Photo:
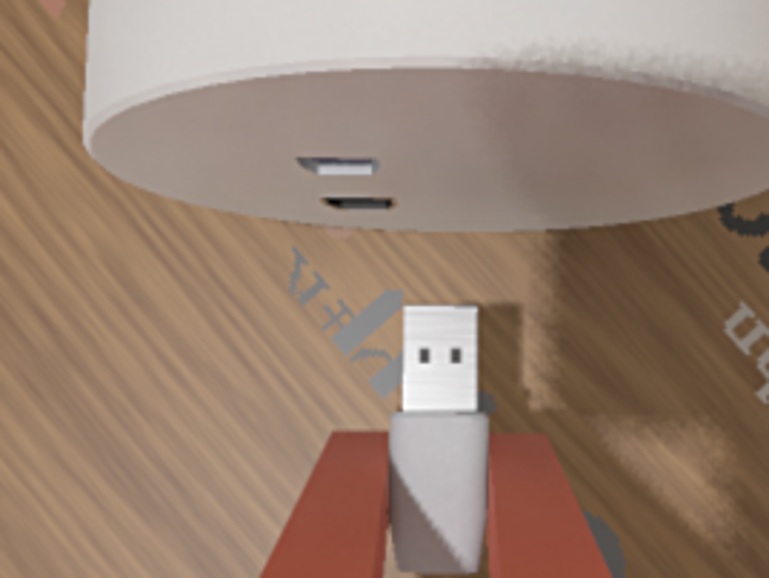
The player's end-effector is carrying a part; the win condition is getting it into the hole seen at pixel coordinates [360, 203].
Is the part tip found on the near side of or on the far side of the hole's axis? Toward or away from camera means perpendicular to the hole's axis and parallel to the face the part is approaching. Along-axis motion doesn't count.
Near side
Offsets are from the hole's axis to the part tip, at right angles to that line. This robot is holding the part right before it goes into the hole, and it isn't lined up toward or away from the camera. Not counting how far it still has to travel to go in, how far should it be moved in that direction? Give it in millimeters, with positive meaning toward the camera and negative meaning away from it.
-14.6 mm
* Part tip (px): (440, 307)
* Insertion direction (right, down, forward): [0.01, -0.99, 0.12]
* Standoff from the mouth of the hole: 14.8 mm
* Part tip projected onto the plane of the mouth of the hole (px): (442, 181)
